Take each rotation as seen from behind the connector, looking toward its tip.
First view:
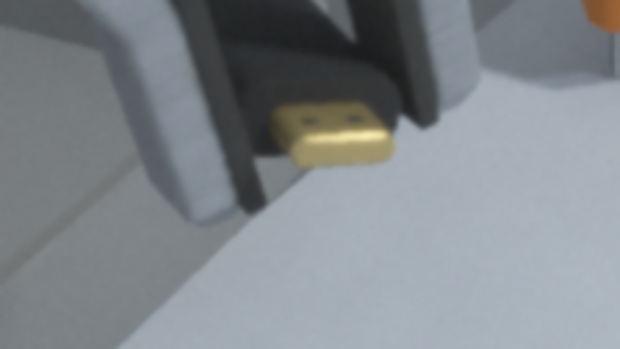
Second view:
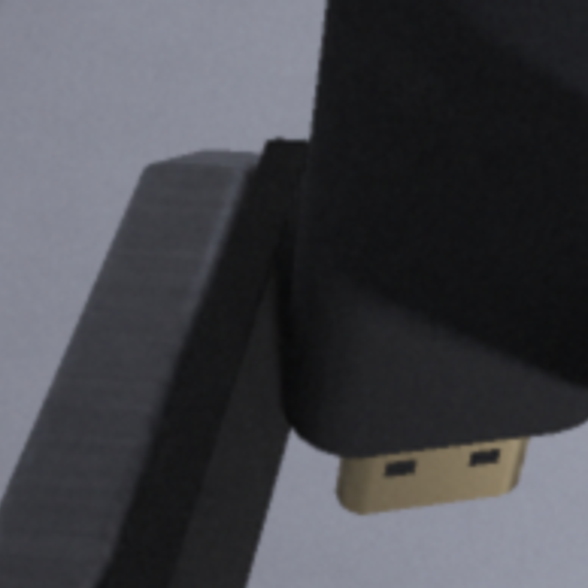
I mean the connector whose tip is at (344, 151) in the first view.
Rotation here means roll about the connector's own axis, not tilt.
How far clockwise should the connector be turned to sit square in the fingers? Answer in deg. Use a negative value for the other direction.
+19.1
